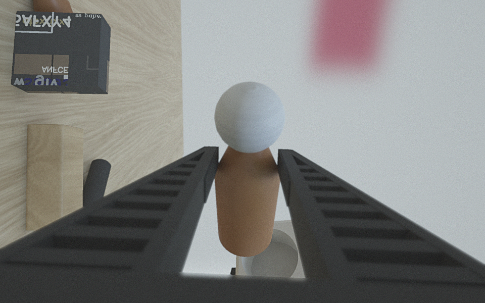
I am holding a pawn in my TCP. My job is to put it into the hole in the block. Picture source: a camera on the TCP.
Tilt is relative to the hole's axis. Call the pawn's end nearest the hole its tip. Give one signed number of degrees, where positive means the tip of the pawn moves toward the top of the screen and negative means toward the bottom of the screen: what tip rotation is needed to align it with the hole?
11
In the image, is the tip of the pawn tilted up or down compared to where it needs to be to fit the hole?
down
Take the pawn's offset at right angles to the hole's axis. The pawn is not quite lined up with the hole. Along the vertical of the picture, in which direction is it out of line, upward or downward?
Upward
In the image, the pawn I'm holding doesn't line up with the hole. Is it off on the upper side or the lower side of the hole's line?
upper
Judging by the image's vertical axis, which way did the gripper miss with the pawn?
Up
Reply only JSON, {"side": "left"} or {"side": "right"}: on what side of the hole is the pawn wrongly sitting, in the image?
{"side": "left"}
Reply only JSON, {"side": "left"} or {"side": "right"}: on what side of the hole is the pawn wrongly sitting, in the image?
{"side": "left"}
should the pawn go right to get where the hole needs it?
yes
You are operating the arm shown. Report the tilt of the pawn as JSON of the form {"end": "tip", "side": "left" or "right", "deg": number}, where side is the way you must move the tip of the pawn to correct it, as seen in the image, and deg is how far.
{"end": "tip", "side": "right", "deg": 15}
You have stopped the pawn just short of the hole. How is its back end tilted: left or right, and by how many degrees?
Right, 15°
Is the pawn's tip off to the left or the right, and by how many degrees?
The left, 15°
